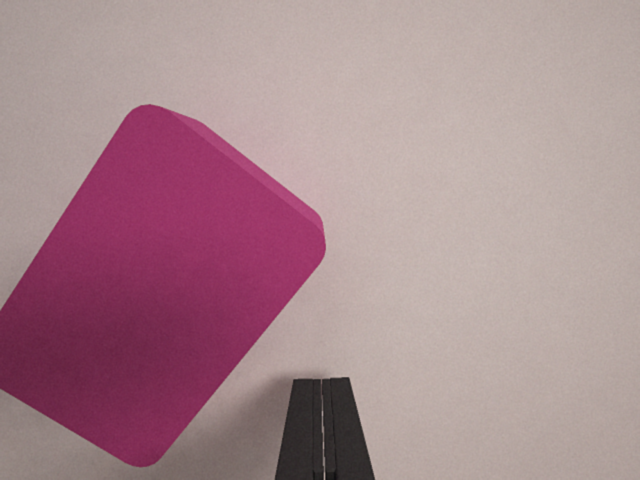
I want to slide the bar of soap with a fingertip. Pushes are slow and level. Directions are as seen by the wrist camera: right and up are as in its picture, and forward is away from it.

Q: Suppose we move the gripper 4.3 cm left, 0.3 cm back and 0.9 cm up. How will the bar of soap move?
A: It slides, and turns clockwise by about 20° (seen from above).

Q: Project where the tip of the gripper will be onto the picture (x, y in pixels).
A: [182, 369]

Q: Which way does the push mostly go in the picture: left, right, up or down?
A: left

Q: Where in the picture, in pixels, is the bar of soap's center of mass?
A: [165, 289]

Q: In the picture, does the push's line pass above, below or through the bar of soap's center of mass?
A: Below it

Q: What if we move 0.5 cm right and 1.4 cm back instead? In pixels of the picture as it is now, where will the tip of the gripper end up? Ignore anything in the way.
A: [341, 417]

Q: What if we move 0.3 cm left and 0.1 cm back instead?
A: [313, 395]
